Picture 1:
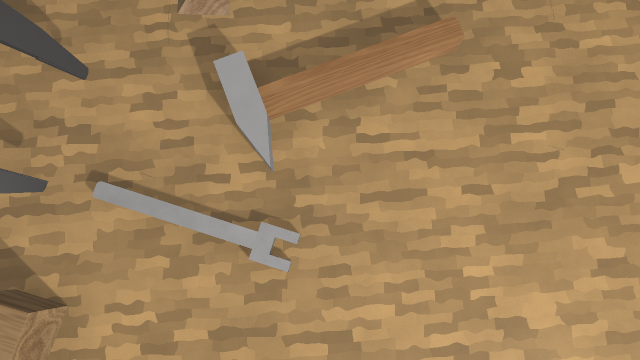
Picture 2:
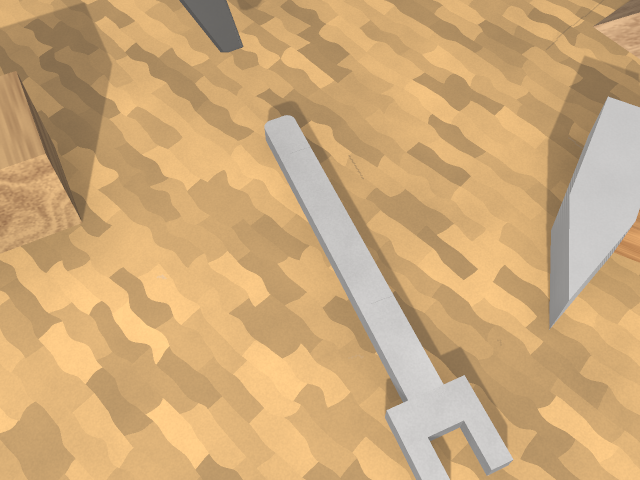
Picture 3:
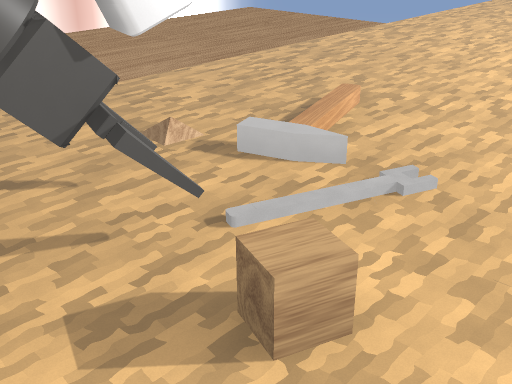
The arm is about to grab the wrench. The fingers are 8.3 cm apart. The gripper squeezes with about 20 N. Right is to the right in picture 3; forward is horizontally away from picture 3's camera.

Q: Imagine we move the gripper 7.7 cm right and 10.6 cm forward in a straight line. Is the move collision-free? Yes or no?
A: Yes
